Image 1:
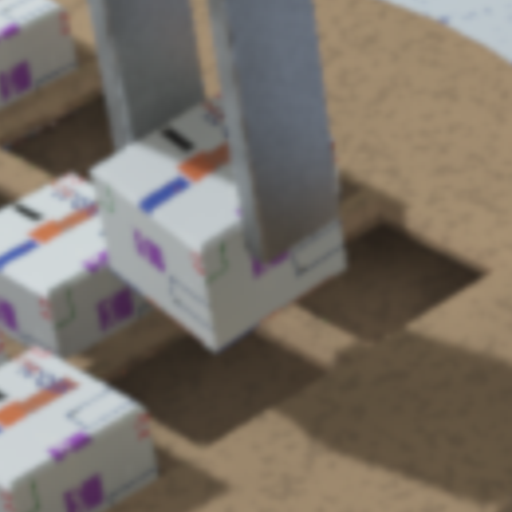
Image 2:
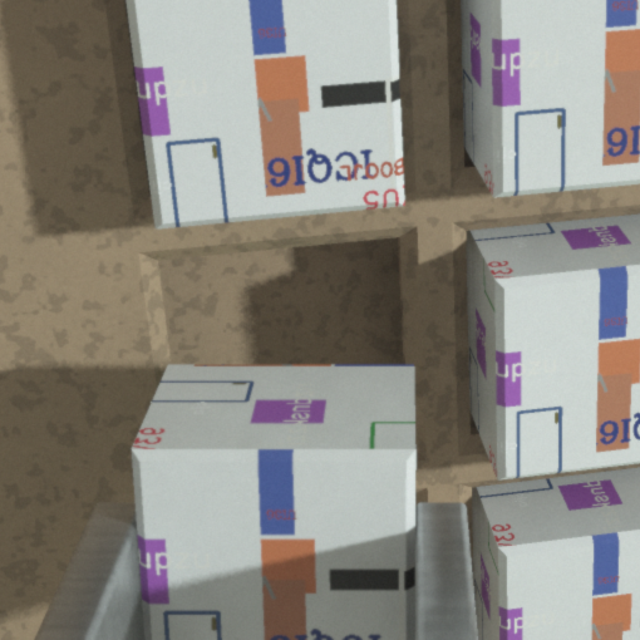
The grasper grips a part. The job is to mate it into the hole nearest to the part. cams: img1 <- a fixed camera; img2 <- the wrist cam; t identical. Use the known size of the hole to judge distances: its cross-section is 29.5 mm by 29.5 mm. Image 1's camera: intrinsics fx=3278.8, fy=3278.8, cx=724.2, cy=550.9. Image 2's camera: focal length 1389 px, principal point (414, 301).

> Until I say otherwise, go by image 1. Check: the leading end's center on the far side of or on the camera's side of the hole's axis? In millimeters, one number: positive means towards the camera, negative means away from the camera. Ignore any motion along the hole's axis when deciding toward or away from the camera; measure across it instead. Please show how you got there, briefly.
Image 1: leading end at (228, 272), hole at (212, 367)
Image 2: leading end at (295, 472), hole at (290, 361)
Let g be the gap along the axis, d the offset away from image 1's camera, and s the offset to the right in image 1
s ≈ 5.2 mm
In image 1 it looks 15.1 mm out along the axis: 0.82 g + 0.57 d = 15.1
In image 2 it looks -1.5 mm across the axis (right is positive): 0.77 d - 0.64 s = -1.5
Solving: g = 16.8 mm, d = 2.4 mm
Answer: -2.4
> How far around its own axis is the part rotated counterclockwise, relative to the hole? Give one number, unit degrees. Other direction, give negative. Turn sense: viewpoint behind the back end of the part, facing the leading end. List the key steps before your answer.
Across its leading end, its midline runs from (168, 311) to (288, 234)
Matched to the hole, that would run from (170, 313) to (285, 232)
So it's rolled about 3° clockwise
Answer: -3
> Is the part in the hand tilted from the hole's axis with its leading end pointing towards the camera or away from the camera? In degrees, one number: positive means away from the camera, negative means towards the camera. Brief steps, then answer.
If it were straight, the part would be seen about 57° from end-on
It's seen about 46° from end-on
Its back end leans 57 - 46 = 11° towards the camera, so its leading end points away from the camera
Answer: +11
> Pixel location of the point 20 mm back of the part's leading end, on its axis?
(214, 183)
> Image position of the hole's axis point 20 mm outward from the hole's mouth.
(196, 268)
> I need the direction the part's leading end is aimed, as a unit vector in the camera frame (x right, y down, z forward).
[0.00, 0.65, 0.76]
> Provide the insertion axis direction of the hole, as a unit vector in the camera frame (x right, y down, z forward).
[0.04, 0.78, 0.62]
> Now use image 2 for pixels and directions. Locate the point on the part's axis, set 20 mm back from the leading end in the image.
(280, 558)
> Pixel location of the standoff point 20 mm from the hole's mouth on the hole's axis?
(303, 444)
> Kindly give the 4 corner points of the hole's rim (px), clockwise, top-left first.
(157, 266), (401, 242), (410, 449), (184, 475)
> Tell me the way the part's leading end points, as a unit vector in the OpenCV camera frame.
[-0.01, -0.33, 0.94]
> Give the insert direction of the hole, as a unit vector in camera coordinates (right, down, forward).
[-0.16, -0.42, 0.89]
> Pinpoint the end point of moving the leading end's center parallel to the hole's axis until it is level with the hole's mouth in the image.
(284, 401)
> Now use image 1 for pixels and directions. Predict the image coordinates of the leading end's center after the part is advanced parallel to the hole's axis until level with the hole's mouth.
(241, 354)
